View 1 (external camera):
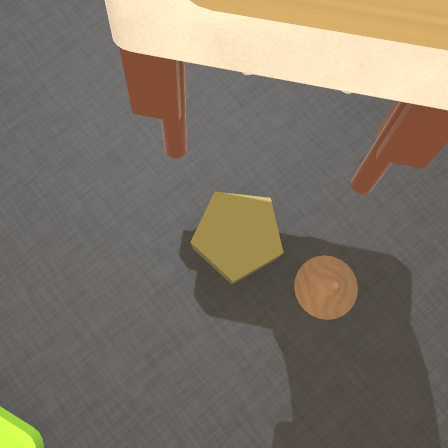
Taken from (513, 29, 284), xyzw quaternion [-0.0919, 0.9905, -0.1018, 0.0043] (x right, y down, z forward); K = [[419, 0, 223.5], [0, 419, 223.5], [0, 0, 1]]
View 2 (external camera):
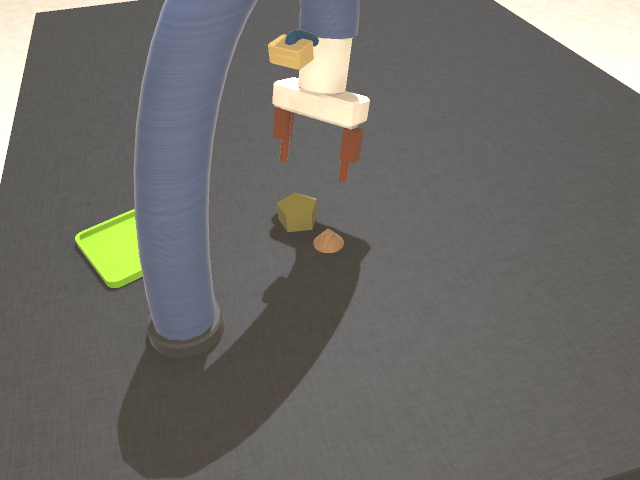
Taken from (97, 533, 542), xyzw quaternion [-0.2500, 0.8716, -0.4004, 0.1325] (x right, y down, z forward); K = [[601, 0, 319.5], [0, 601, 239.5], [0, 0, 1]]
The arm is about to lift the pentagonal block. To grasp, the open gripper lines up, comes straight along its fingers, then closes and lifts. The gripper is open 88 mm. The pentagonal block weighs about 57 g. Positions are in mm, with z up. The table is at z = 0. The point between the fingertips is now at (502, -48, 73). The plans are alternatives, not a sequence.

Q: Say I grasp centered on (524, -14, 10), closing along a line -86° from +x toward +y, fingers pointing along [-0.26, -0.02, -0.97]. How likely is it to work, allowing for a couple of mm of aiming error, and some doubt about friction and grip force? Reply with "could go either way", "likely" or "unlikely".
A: likely

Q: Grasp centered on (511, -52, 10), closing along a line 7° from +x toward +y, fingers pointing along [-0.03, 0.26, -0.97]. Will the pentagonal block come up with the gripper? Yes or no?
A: No

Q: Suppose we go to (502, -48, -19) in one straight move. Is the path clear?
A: No.

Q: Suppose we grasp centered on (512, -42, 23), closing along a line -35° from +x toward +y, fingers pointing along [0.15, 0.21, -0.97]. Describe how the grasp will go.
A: It slips out as the fingers close.

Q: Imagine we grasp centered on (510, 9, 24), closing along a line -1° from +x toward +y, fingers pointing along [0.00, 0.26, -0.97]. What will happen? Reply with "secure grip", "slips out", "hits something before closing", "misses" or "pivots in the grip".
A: slips out

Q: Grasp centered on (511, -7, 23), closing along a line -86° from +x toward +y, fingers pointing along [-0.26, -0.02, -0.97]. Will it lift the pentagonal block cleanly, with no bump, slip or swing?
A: Yes.
